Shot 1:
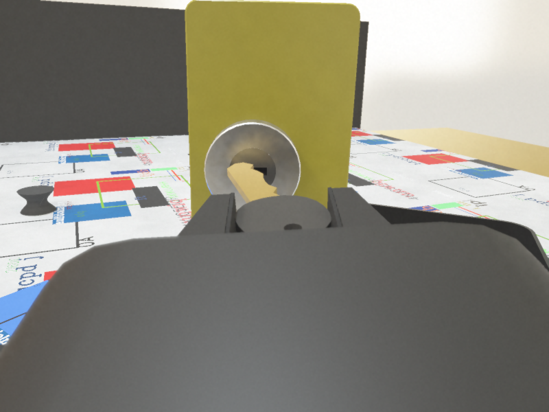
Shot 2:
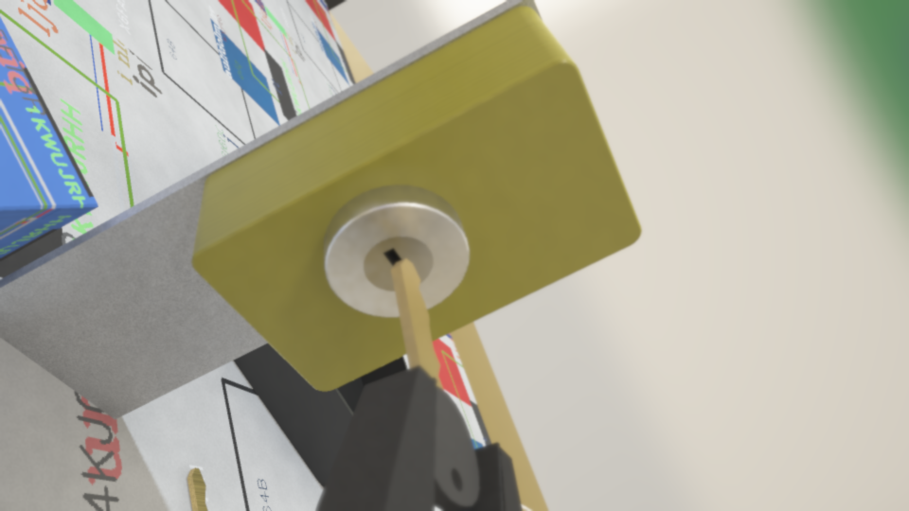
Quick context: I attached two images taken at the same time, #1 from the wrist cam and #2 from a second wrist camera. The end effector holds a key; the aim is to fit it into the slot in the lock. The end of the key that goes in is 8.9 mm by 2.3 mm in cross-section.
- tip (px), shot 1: (239, 166)
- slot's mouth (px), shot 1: (252, 171)
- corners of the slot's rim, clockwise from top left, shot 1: (238, 167), (267, 167), (266, 175), (238, 174)
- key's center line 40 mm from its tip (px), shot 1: (285, 224)
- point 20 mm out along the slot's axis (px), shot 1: (250, 188)
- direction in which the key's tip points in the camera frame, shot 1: [-0.32, -0.40, 0.86]
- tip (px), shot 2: (404, 263)
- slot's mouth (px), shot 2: (398, 264)
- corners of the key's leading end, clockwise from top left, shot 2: (396, 262), (406, 258), (412, 263), (403, 267)
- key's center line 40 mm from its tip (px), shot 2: (443, 455)
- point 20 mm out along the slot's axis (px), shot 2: (411, 329)
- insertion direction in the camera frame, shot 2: [-0.18, -0.61, 0.77]
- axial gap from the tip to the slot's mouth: 5.7 mm
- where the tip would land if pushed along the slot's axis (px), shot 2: (401, 246)
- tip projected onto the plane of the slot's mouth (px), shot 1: (240, 162)

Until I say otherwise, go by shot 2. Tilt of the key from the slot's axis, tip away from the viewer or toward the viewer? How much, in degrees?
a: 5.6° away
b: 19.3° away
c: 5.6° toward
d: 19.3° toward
d

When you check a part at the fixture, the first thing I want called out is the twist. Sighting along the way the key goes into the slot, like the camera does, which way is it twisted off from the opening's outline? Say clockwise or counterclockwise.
counterclockwise

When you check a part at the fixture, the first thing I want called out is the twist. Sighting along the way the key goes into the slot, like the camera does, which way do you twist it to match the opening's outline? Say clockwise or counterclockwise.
clockwise

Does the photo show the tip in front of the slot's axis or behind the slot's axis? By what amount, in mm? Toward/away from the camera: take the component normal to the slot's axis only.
in front, 4.7 mm

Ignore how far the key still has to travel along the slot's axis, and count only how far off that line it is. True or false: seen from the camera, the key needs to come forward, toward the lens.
False

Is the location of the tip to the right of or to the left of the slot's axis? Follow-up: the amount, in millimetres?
right, 1.3 mm

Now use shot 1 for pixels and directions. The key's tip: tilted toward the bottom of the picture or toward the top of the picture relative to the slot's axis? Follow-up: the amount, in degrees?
up, 6.9°

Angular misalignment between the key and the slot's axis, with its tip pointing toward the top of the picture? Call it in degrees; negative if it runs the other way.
6.9

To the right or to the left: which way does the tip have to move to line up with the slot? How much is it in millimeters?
right, 3.9 mm

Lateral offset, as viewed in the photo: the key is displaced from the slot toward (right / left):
Left
